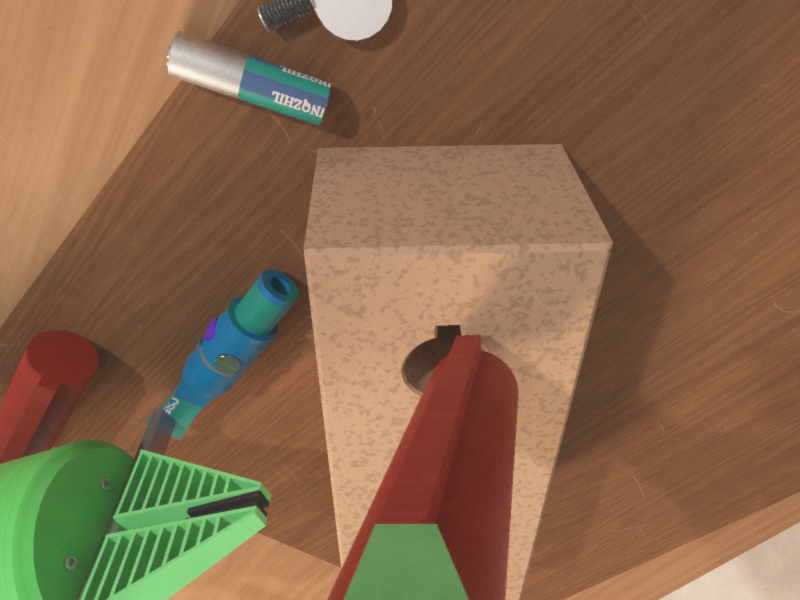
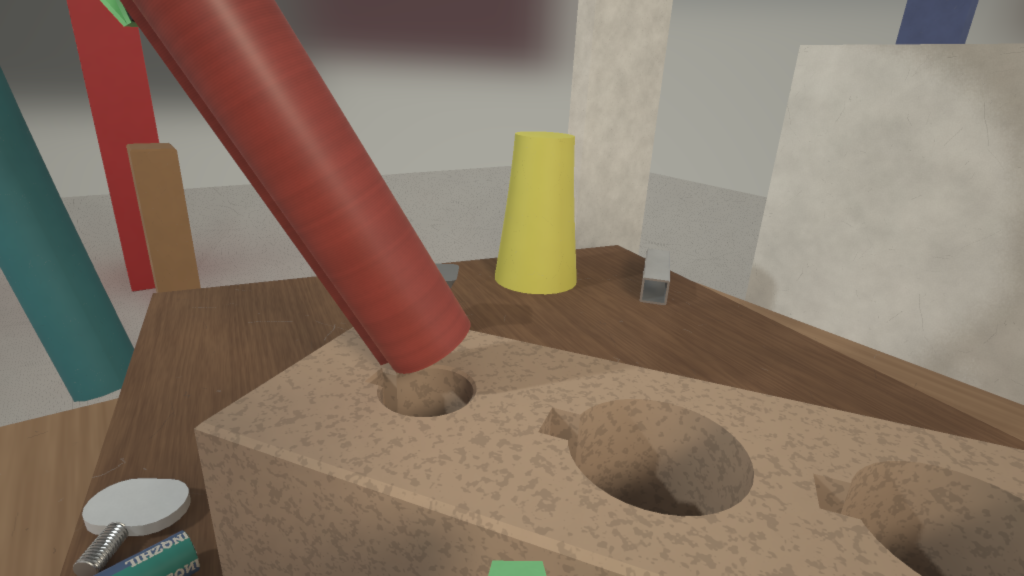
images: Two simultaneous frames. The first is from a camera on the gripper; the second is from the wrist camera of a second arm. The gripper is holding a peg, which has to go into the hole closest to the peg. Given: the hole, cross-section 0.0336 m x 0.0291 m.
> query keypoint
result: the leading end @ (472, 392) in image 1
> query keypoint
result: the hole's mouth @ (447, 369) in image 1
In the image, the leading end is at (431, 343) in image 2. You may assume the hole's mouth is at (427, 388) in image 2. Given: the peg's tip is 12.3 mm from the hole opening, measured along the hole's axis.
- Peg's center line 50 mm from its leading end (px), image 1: (453, 467)
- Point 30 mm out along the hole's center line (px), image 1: (457, 442)
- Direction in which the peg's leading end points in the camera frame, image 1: [0.20, -0.22, 0.95]
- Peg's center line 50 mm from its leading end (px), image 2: (342, 208)
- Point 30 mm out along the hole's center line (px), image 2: (426, 301)
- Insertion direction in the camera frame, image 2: [-0.05, 0.93, 0.37]
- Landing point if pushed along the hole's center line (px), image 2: (431, 376)
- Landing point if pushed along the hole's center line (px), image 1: (468, 364)

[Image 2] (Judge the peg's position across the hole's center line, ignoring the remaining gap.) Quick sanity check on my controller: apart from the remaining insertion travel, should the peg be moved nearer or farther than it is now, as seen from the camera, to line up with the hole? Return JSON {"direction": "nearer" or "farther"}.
{"direction": "nearer"}

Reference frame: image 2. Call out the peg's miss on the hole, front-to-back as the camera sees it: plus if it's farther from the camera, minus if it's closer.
+7 mm

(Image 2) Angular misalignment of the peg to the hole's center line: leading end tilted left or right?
Right

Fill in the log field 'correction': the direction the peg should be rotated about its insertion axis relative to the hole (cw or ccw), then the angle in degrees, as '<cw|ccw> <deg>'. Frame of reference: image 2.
cw 8

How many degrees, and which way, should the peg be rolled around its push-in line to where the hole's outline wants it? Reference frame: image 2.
8° clockwise.

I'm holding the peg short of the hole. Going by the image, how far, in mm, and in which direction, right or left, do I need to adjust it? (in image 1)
7 mm, left

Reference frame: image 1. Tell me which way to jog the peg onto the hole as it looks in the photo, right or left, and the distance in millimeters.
Left, 7 millimeters
